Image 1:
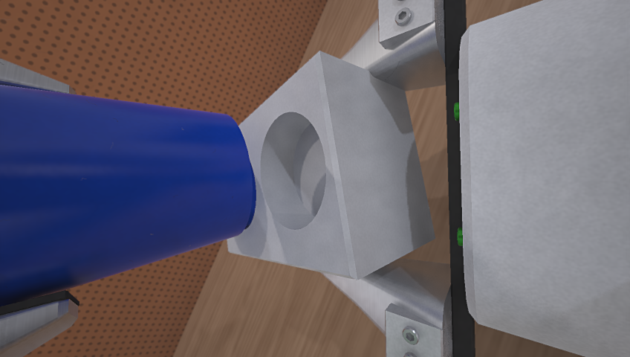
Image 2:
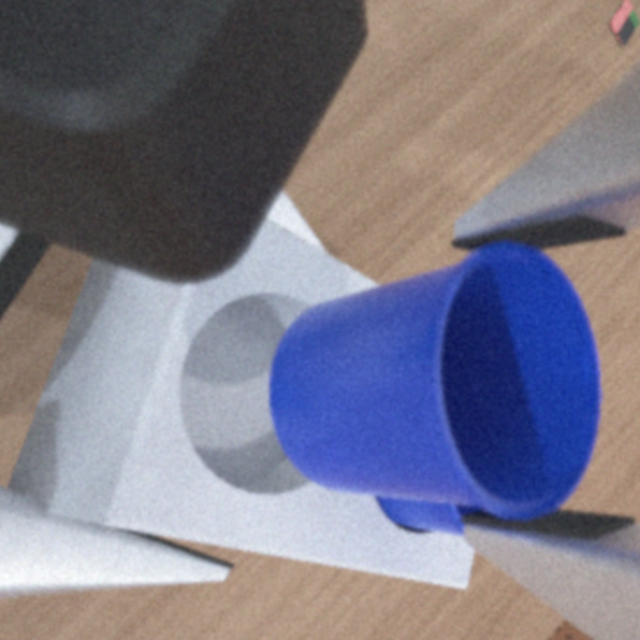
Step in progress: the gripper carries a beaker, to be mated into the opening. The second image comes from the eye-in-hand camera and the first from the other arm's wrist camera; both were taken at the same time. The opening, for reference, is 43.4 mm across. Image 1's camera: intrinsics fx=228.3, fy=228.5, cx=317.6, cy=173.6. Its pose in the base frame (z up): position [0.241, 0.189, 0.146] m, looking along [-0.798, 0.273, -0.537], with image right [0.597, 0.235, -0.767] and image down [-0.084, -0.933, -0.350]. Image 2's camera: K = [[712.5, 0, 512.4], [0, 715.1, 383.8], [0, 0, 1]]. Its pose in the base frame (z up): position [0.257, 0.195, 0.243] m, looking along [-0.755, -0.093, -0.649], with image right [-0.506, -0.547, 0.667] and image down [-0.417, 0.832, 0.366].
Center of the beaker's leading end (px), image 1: (224, 175)
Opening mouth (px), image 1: (286, 171)
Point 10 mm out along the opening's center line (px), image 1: (262, 172)
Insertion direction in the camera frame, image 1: [0.76, -0.04, 0.65]
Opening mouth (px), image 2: (277, 393)
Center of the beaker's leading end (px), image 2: (352, 395)
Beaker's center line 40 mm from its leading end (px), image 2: (510, 381)
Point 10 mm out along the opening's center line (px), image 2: (305, 393)
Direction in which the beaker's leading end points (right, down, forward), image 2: [-0.79, 0.07, 0.60]
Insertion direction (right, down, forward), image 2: [-0.80, 0.02, 0.61]
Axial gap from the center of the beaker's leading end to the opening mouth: 22.0 mm
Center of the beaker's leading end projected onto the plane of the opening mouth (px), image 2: (286, 396)
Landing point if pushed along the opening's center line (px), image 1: (283, 173)
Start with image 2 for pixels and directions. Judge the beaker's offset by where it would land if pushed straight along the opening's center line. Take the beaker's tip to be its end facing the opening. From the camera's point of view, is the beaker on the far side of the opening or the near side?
The far side
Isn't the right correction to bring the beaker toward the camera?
Yes
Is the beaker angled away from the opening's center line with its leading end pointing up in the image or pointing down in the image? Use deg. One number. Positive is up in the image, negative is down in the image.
-2.7
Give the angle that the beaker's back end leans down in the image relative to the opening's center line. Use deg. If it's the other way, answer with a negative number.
-2.7
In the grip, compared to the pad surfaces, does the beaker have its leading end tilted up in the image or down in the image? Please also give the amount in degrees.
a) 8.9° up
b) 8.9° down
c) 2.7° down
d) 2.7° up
c
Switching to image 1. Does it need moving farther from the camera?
No.
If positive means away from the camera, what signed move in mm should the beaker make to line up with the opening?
-2.4 mm
